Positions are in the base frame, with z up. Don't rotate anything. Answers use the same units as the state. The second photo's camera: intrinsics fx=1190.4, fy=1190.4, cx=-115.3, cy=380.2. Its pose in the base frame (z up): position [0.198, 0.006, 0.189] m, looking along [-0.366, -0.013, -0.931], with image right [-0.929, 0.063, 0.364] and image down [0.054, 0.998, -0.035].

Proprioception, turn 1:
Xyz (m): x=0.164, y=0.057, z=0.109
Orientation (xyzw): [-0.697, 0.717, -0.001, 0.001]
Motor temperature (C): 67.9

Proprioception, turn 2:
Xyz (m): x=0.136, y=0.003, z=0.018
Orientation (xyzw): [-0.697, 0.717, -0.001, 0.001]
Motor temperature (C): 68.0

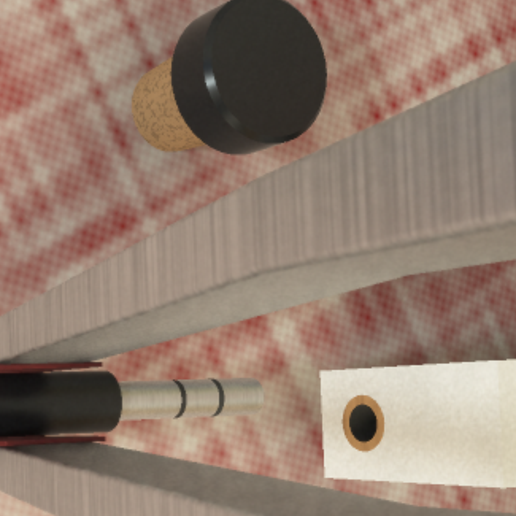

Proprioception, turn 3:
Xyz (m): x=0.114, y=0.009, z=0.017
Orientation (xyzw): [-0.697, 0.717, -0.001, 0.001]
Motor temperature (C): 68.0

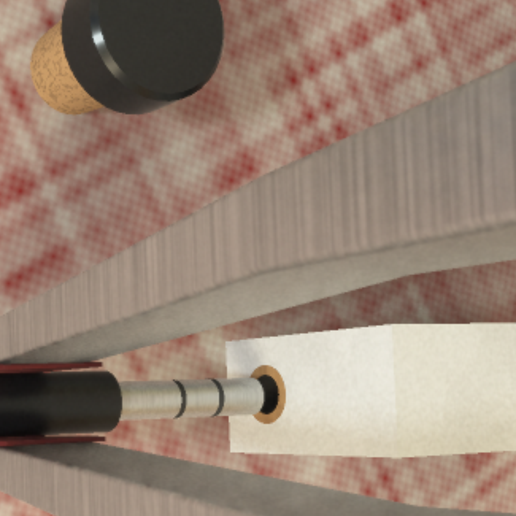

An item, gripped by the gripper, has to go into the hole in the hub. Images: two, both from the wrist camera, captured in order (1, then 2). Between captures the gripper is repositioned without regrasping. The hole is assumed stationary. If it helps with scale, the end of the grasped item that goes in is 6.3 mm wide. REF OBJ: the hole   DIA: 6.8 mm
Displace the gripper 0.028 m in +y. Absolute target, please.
x=0.114, y=0.037, z=0.017
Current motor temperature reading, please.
68.0 C
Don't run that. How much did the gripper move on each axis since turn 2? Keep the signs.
x=-0.022, y=0.006, z=-0.001
